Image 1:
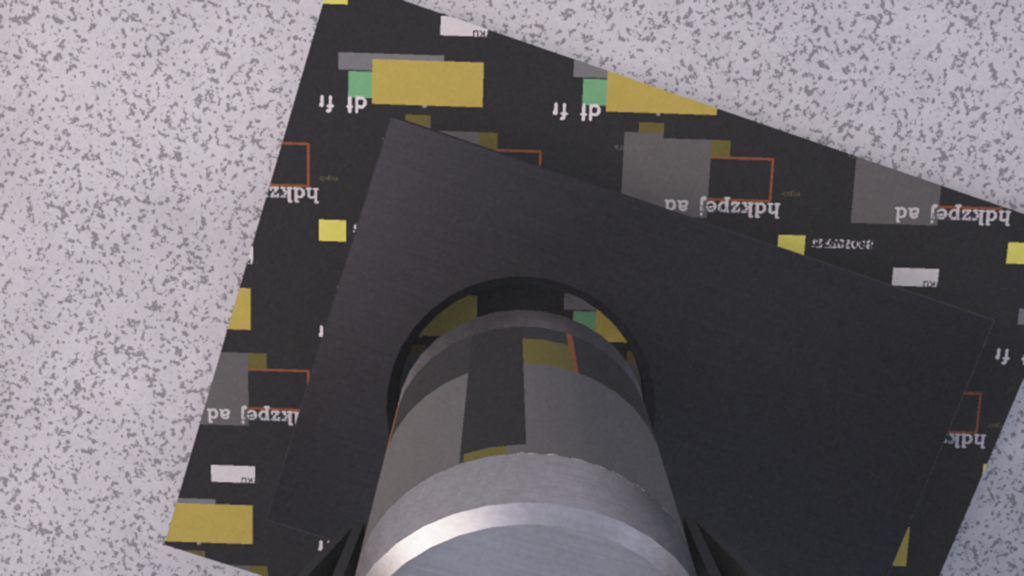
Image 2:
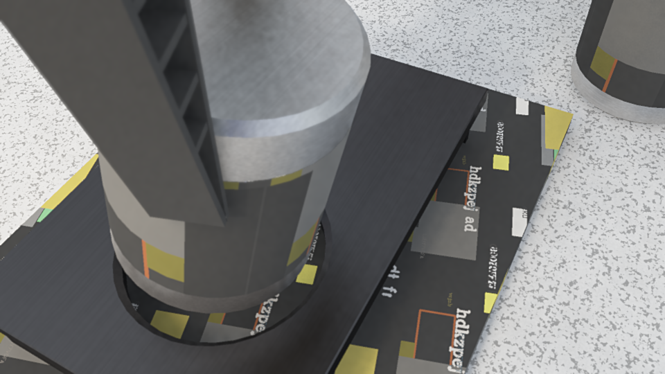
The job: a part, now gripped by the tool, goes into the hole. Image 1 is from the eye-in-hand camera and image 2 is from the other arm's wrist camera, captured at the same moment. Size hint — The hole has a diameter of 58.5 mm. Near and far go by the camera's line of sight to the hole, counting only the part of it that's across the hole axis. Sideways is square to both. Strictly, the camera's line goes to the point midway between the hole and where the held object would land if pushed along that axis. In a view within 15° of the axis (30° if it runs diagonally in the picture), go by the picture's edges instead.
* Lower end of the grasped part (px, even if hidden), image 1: (520, 418)
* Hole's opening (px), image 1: (520, 409)
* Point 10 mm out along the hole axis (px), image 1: (520, 422)
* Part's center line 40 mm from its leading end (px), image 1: (523, 535)
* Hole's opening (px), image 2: (223, 244)
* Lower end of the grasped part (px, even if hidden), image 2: (215, 226)
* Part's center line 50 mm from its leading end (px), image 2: (227, 96)
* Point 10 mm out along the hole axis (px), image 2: (216, 223)
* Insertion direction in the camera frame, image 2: [0.05, 0.64, 0.77]
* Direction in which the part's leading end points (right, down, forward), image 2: [-0.20, 0.60, 0.78]
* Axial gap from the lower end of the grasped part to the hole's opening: 9 mm
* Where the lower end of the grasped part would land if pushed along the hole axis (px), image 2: (221, 244)
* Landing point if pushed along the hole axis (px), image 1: (520, 407)
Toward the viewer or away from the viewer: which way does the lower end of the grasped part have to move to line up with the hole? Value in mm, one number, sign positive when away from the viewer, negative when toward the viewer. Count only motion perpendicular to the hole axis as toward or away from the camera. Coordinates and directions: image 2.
0
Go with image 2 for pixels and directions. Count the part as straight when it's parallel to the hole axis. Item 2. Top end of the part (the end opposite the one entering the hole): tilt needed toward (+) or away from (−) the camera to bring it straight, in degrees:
-7°
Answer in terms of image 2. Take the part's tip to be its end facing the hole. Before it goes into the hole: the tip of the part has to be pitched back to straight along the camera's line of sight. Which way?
Toward the lens
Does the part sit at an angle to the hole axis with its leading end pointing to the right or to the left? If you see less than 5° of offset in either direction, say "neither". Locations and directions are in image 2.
Left
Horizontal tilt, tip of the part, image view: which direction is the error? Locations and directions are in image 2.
Left
